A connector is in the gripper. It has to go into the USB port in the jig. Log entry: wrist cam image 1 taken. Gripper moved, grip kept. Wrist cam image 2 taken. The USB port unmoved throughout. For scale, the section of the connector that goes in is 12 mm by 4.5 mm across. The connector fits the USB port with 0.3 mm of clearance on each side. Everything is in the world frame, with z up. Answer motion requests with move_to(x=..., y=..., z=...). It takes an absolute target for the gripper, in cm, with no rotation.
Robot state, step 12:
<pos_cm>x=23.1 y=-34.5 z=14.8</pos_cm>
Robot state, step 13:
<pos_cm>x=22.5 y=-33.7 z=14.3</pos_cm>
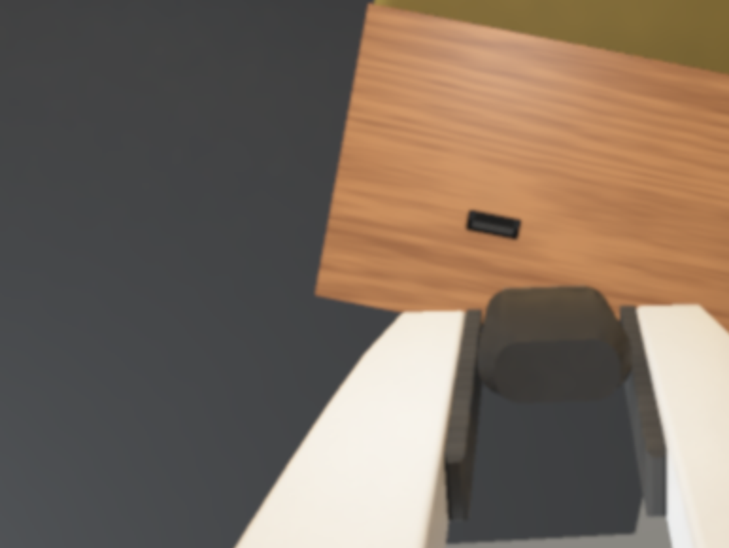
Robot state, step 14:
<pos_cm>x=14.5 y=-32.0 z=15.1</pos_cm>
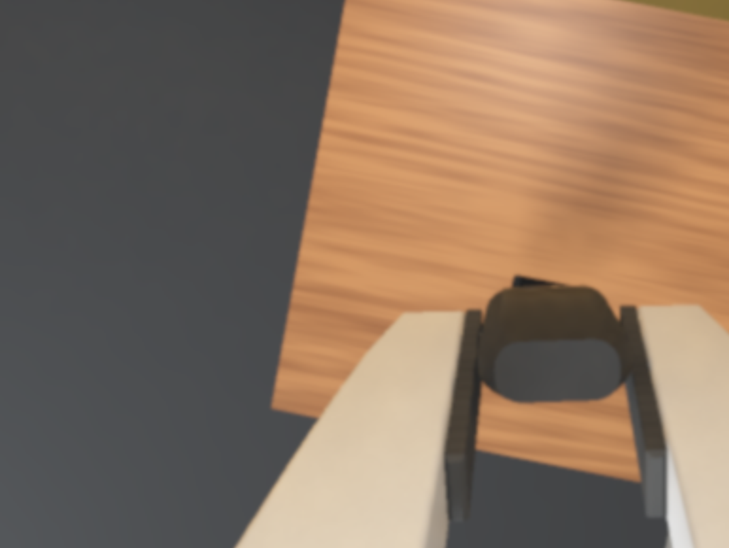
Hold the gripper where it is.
move_to(x=14.5, y=-32.0, z=15.1)
